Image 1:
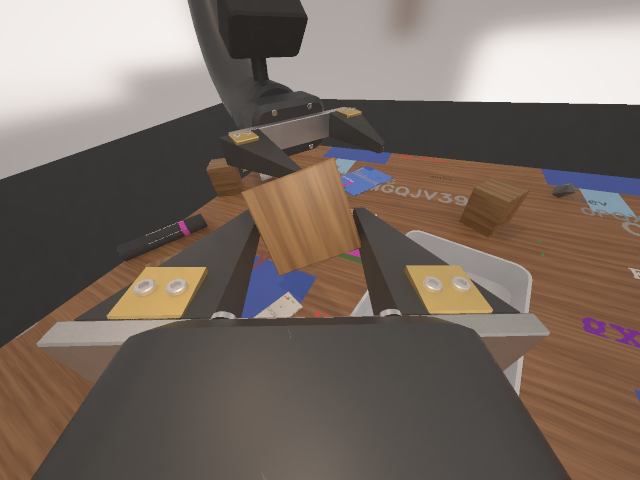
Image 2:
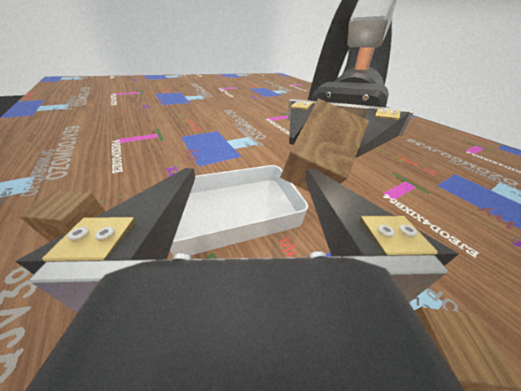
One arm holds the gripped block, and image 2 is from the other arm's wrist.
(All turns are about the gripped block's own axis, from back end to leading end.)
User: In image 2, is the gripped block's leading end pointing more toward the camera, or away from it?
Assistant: toward

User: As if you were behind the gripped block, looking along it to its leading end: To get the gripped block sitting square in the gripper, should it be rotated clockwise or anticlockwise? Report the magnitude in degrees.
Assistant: clockwise, 20.5°

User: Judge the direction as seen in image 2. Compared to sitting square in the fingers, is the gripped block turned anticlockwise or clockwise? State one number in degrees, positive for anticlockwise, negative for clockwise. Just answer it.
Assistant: -20.5

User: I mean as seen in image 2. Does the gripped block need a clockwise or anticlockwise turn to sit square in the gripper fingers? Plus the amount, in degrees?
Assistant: anticlockwise, 20.5°
